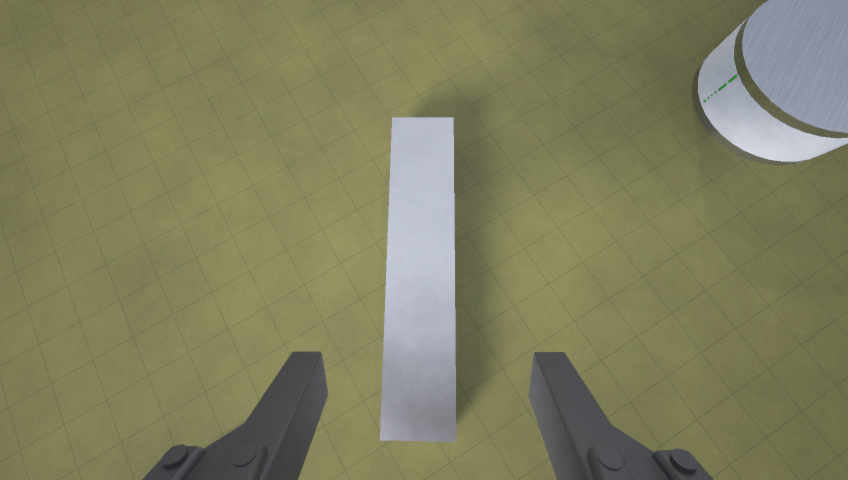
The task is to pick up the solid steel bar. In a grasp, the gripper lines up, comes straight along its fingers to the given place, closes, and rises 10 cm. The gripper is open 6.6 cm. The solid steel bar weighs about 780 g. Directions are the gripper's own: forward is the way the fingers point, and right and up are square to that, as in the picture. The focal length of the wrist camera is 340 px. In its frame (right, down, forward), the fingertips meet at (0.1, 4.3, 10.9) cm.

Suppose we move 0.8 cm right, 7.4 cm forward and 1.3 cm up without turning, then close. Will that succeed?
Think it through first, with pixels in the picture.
Open fingertips: (379, 247) and (509, 246)
Their height above the table: 1.7 cm
Way in: clear.
The fingers overlap it by 0.8 cm from their tips.
Width at the pads: 3.3 cm
Once gripped, the pads press on it head-on.
Weight: about 780 g
Center of mass: (421, 264)
The pads can hold that.
Answer: Yes

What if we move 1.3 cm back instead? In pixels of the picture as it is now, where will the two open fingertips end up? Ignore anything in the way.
(312, 408) and (543, 409)

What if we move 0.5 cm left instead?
(309, 374) and (514, 375)

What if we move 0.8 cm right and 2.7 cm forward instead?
(364, 324) and (531, 324)
